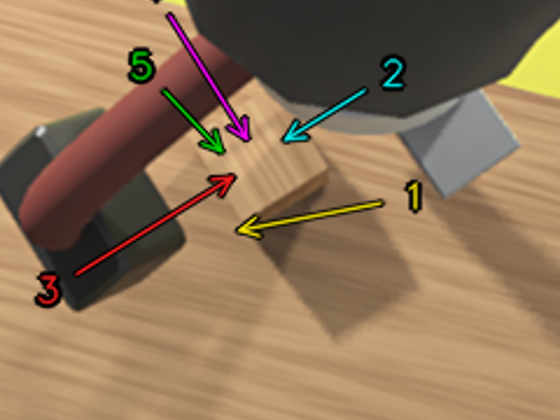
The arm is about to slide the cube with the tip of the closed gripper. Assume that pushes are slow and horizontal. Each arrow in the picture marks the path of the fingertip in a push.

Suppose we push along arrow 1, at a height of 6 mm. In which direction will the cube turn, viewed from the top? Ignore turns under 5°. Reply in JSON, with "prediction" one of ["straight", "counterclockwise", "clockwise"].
{"prediction": "clockwise"}
